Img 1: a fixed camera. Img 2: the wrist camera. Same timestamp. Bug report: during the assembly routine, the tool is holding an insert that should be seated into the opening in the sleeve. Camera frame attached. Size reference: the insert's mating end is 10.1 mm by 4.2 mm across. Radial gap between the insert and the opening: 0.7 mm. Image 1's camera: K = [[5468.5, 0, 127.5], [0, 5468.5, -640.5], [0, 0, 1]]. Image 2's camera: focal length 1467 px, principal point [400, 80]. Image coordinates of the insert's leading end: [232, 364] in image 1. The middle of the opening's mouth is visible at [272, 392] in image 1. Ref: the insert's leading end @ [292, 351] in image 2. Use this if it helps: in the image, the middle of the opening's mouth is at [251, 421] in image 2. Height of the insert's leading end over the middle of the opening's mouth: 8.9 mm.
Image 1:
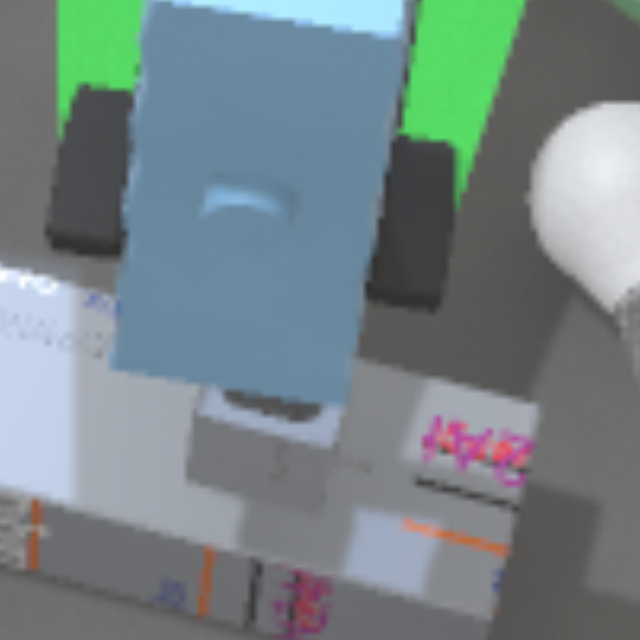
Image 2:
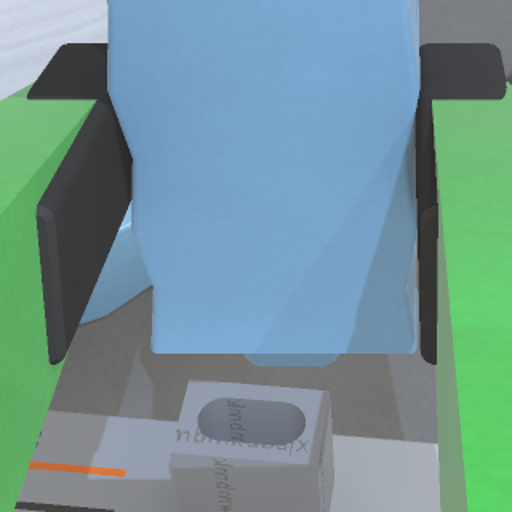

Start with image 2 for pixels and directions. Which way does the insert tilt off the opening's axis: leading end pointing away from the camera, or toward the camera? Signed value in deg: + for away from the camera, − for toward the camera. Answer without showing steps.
0

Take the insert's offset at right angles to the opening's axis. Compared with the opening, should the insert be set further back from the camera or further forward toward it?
Further forward

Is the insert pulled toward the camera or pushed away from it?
pushed

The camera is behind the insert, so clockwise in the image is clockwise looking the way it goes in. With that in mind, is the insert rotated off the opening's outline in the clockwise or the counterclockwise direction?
It's rotated off in the counterclockwise direction.
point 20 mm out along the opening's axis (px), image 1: [285, 303]
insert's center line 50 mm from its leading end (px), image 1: [263, 127]
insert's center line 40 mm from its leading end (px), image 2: [270, 49]
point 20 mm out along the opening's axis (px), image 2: [238, 294]
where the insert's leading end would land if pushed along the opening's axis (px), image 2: [296, 404]
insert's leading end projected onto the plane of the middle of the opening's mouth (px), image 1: [227, 403]
